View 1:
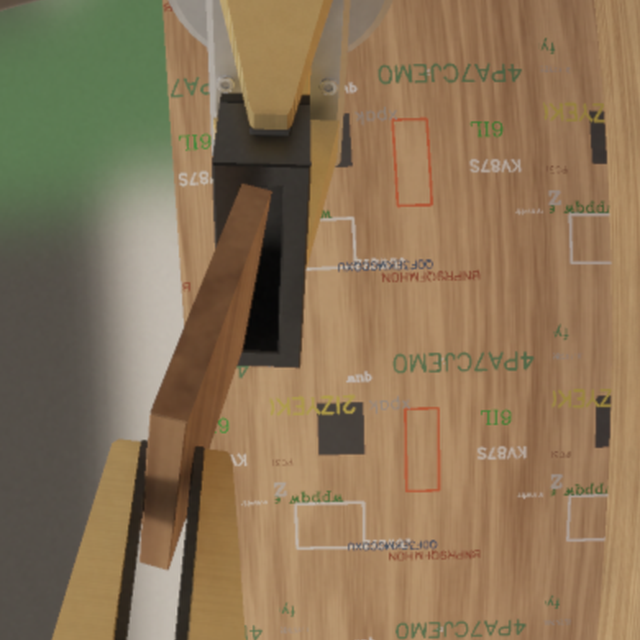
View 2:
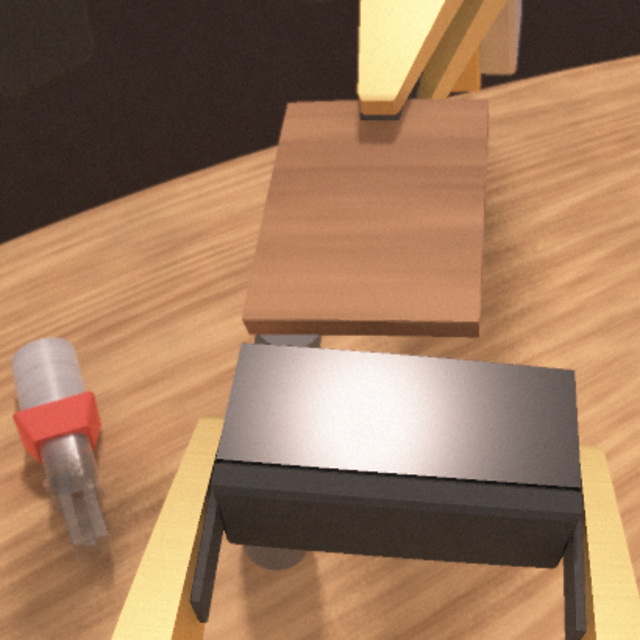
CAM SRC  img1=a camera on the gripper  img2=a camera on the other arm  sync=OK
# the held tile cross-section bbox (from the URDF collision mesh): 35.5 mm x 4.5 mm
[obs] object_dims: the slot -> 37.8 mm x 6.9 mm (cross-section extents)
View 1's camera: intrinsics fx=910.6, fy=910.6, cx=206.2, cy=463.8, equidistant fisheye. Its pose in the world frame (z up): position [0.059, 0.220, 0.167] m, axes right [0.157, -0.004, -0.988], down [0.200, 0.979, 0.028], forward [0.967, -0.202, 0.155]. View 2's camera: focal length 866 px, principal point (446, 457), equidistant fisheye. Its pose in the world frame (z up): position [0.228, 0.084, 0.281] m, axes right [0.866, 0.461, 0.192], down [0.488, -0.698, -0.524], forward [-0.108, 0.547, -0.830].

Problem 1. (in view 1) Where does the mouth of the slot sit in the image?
(260, 276)

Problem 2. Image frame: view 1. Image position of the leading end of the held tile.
(242, 272)

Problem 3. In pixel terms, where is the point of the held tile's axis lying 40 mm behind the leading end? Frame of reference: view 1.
(172, 466)

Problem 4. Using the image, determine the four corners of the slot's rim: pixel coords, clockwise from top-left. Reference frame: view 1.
(239, 186), (282, 188), (278, 352), (241, 351)

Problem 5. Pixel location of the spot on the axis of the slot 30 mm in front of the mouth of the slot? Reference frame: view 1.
(253, 406)

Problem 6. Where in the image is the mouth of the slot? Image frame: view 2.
(405, 387)

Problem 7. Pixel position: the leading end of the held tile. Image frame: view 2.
(359, 328)

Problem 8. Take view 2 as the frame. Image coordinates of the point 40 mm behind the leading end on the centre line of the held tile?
(384, 131)

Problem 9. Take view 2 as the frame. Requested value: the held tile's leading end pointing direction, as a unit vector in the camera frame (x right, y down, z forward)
[-0.06, 0.93, -0.37]

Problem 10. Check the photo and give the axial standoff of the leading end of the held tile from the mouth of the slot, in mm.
8.1 mm

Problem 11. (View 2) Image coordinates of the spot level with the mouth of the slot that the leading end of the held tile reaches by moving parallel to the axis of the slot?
(353, 371)

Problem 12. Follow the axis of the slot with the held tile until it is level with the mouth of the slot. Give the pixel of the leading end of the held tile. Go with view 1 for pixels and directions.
(244, 241)

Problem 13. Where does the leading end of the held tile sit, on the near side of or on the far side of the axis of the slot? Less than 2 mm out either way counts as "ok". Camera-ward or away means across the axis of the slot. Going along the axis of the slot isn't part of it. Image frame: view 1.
Near side

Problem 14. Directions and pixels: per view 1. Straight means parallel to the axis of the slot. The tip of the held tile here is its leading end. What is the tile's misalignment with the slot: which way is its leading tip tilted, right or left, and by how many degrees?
Right, 10 degrees

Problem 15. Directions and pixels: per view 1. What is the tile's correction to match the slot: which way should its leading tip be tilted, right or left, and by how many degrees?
Left, 10 degrees

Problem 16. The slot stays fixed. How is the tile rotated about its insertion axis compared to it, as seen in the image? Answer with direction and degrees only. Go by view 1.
clockwise 8 degrees

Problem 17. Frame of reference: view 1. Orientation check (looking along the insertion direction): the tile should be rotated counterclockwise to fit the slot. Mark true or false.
True

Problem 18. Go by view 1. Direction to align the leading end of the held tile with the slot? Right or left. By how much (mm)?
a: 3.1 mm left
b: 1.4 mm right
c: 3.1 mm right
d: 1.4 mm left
c

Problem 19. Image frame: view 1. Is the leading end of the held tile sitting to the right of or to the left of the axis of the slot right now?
Left

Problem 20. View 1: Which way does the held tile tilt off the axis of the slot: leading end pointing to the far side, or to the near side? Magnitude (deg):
Near side, 1°
